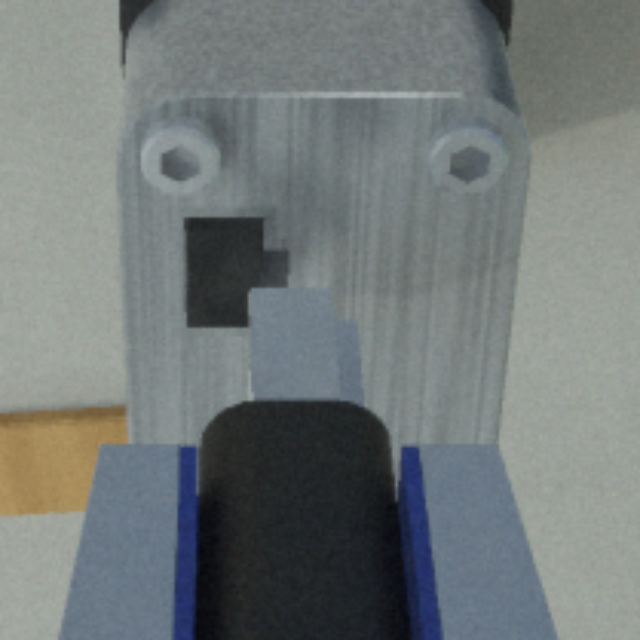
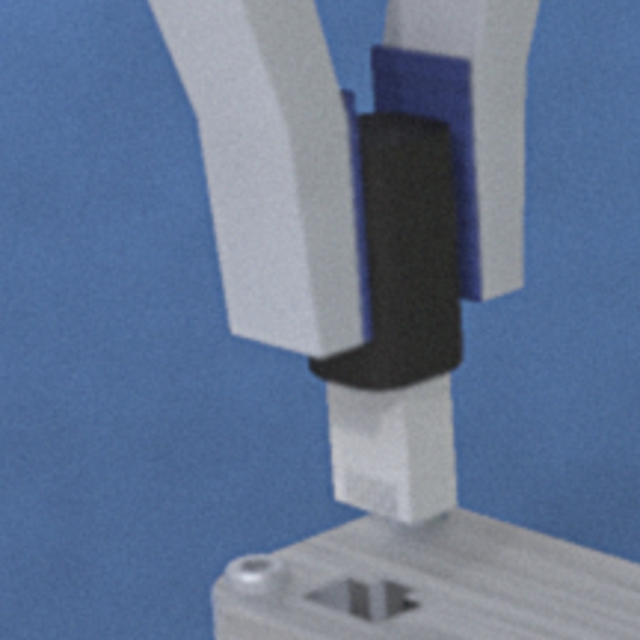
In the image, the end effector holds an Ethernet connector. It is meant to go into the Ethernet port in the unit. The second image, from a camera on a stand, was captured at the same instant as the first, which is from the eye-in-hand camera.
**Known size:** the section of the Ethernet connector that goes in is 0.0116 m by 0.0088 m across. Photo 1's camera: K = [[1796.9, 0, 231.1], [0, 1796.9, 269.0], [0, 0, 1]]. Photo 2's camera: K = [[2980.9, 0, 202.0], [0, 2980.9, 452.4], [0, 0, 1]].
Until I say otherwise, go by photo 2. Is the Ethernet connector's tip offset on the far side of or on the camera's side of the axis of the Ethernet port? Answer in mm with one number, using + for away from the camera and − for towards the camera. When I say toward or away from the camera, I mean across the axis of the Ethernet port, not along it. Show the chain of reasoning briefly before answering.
Photo 2: tip at [395, 504], Ethernet port at [362, 601]
Photo 1: tip at [289, 341], Ethernet port at [224, 273]
Let g be the gap along the axis, d the offset away from photo 2's camera, and s the offset to the right in photo 2
s ≈ 4.2 mm
In photo 2 it looks 9.9 mm out along the axis: 0.92 g + 0.39 d = 9.9
In photo 1 it looks 5.6 mm out along the axis: 0.59 g - 0.6 d + 0.53 s = 5.6
Solving: g = 9.3 mm, d = 3.5 mm
Answer: +3.5
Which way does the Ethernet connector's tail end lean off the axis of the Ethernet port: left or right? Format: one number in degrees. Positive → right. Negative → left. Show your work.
Tip at [395, 504]
30 mm back along its center line: [377, 228]
If it were straight, that would be at [377, 228]
The difference has a component of 0.0 px right
At about 9.89 px/mm, that's 0.0 / 9.89 = 0.0 mm
Its tail end leans asin(0.0 / 30) = 0° that way
Answer: 0
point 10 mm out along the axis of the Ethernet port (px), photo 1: [223, 344]
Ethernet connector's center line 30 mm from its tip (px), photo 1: [300, 609]
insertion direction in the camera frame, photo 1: [0.00, -0.59, 0.81]
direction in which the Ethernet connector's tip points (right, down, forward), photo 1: [0.00, -0.59, 0.81]
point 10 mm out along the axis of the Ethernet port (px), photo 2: [355, 512]
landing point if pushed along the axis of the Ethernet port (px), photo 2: [401, 585]
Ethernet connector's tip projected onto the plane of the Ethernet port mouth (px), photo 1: [286, 275]
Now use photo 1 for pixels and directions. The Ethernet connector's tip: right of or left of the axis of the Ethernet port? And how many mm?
right, 5.4 mm
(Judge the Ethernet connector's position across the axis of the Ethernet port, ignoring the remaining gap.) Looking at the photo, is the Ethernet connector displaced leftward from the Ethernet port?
No
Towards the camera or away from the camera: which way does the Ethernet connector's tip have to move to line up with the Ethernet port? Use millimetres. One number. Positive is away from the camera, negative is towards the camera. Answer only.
-0.3
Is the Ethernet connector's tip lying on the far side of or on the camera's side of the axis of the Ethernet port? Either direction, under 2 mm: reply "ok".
ok
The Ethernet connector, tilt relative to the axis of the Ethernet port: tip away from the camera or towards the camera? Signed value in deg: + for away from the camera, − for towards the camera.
0
